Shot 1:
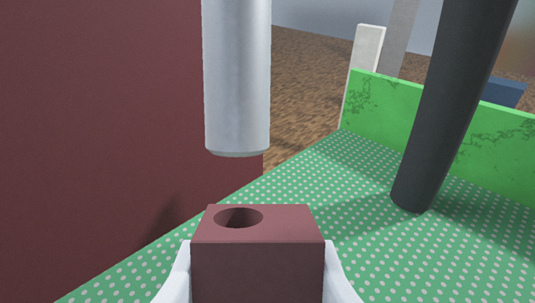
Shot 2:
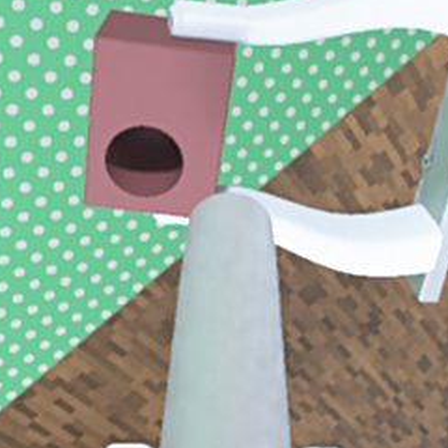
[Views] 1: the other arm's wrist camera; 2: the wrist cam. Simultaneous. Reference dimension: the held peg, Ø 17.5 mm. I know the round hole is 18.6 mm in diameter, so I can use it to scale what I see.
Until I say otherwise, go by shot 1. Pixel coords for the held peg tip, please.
(237, 151)

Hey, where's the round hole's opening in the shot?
(238, 216)

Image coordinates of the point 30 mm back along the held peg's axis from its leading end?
(237, 37)

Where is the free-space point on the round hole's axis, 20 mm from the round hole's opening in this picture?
(238, 164)

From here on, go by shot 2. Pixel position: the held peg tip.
(230, 227)

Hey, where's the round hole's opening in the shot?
(144, 162)

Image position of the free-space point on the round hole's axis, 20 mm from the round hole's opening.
(133, 201)

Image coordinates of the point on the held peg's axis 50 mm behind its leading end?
(226, 393)

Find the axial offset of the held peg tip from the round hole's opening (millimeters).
29 mm

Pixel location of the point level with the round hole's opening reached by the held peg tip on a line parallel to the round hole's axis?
(232, 168)

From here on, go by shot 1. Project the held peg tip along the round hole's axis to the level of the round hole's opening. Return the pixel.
(238, 245)

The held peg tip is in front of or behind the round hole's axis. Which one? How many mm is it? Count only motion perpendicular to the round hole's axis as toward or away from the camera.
in front, 21 mm

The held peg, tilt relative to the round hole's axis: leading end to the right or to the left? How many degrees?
0°
